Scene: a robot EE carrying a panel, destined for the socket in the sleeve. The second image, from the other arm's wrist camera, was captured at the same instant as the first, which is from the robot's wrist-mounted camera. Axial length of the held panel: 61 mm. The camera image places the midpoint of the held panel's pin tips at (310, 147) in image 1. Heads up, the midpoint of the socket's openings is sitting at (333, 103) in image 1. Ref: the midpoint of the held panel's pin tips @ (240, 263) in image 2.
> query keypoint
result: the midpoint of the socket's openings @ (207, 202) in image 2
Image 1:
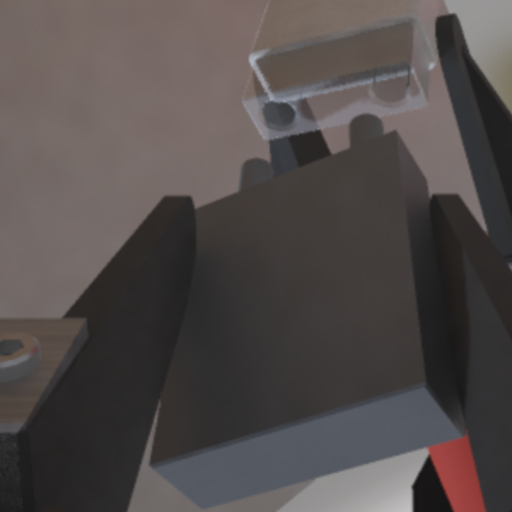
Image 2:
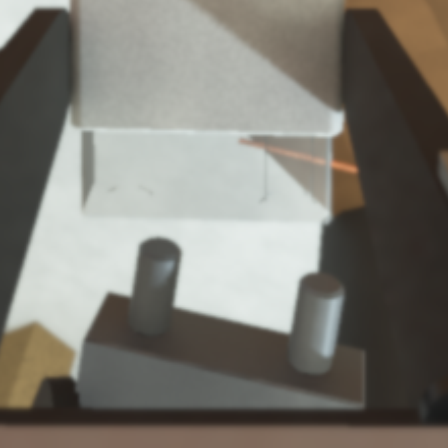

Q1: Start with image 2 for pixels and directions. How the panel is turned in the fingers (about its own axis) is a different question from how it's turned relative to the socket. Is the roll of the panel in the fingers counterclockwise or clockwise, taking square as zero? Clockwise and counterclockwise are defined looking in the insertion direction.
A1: Counterclockwise
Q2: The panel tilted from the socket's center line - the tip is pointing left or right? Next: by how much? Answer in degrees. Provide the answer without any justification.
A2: 8° right
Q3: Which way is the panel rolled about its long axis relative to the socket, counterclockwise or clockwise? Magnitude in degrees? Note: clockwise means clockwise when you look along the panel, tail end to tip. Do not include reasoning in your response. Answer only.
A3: 6° counterclockwise
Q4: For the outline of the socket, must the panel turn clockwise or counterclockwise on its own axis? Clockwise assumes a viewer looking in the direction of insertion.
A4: Clockwise
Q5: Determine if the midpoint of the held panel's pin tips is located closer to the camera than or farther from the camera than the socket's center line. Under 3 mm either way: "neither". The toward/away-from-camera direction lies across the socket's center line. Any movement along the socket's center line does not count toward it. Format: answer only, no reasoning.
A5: Closer
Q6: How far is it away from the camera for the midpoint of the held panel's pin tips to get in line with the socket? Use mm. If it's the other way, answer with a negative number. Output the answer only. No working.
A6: 3.7
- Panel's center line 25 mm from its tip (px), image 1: (308, 244)
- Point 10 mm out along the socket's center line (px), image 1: (326, 138)
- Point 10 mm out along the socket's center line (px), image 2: (207, 265)
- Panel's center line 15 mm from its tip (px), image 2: (225, 358)
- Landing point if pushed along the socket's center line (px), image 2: (240, 214)
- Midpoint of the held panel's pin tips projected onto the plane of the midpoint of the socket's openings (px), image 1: (316, 121)
